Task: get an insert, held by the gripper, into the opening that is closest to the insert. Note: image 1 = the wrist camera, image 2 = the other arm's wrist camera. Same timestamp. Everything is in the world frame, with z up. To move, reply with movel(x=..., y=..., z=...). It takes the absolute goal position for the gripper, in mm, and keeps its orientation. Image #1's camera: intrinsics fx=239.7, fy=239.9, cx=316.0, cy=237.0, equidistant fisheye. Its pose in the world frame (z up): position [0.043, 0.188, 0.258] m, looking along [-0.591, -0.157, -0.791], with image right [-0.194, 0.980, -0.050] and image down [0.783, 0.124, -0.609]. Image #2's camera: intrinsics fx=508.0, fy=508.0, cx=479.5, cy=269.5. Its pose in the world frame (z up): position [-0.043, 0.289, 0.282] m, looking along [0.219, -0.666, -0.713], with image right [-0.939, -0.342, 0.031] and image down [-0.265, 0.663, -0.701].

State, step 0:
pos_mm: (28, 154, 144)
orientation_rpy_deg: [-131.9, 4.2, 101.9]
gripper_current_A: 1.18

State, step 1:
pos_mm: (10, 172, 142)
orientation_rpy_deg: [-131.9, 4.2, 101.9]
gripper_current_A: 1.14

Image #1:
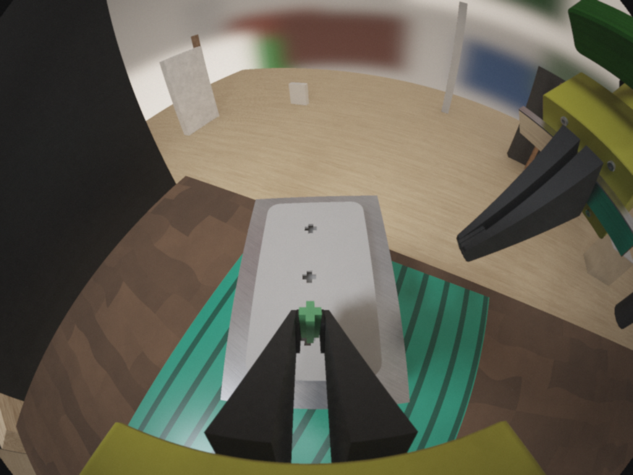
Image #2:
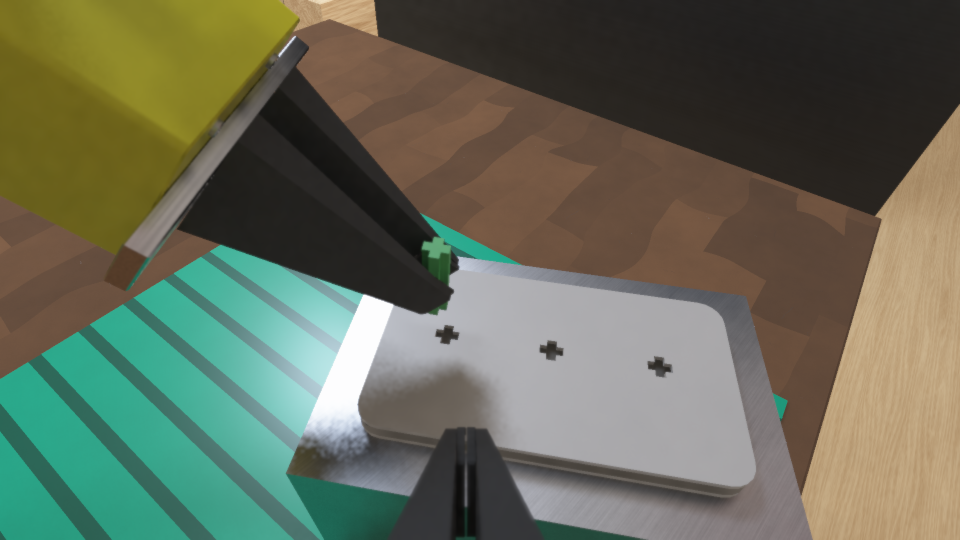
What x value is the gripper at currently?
10 mm
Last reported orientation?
[-131.9, 4.2, 101.9]
